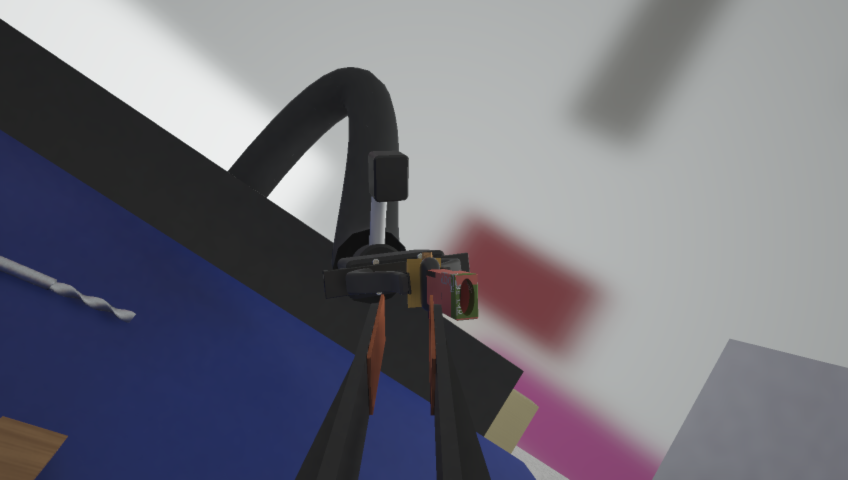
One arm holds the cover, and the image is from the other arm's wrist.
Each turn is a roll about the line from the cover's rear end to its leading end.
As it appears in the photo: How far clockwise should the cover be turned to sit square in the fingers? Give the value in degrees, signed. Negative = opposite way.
-5
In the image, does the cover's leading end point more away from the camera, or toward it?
Toward
